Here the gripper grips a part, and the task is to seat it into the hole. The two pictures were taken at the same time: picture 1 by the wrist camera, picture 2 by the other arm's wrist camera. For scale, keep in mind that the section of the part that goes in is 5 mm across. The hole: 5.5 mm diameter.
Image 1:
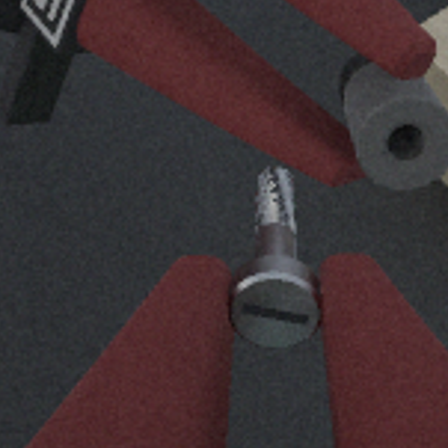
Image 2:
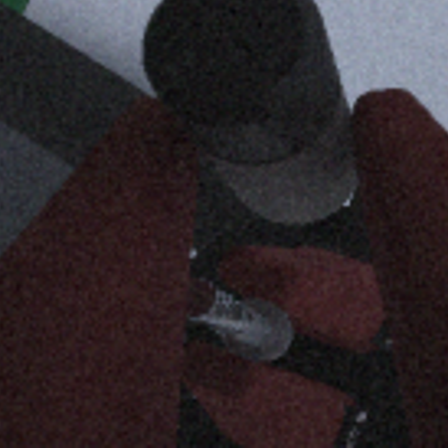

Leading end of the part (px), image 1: (275,182)
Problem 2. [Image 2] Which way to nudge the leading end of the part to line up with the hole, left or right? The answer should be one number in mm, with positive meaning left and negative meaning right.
-10
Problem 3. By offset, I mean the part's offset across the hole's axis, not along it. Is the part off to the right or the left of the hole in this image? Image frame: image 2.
The left
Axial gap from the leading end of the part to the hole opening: 1 mm
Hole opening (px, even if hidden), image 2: (295,162)
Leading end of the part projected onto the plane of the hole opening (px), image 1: (275,178)
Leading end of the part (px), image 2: (194,297)
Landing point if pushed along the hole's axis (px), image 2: (190,295)
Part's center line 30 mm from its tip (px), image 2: (254,329)
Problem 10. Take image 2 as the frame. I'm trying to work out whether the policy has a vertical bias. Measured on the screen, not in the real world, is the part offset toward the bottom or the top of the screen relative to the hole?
Bottom
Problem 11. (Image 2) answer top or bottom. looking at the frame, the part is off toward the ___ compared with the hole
bottom
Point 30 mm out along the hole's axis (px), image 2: (331,224)
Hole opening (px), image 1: (407,145)
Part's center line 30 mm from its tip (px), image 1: (275,296)
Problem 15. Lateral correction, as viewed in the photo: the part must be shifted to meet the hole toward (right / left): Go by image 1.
Right
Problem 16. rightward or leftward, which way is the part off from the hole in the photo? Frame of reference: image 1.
leftward
